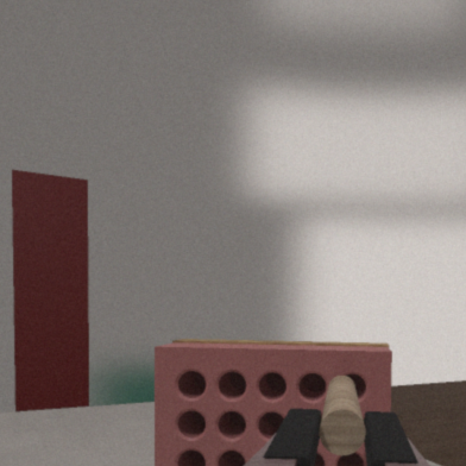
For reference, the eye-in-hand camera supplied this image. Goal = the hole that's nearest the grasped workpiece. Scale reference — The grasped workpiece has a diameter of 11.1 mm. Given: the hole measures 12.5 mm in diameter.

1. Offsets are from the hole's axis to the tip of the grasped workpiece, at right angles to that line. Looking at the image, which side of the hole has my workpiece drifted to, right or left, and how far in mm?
Left, 5 mm
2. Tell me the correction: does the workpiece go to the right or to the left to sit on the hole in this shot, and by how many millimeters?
To the right, 5 millimeters
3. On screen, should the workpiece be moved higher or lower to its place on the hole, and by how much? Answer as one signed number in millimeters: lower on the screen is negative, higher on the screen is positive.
-3 mm
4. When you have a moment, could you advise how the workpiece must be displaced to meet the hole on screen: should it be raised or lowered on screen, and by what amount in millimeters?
Lowered, 3 mm
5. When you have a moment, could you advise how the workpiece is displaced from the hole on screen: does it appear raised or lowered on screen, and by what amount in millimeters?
Raised, 3 mm
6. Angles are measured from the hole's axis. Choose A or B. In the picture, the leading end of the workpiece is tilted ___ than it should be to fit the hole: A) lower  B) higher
A
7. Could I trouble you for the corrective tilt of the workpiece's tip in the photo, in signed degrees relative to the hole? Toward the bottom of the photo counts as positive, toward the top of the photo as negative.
-2.1°
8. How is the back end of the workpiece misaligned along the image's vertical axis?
Tilted up
